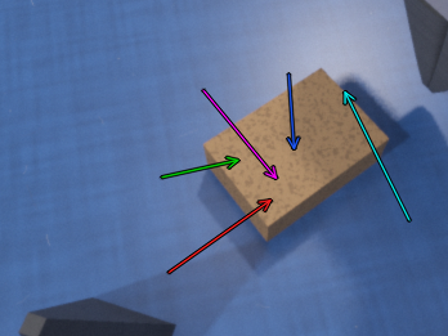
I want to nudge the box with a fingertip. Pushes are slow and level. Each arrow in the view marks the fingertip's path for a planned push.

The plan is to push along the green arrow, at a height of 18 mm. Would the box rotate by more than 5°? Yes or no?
No
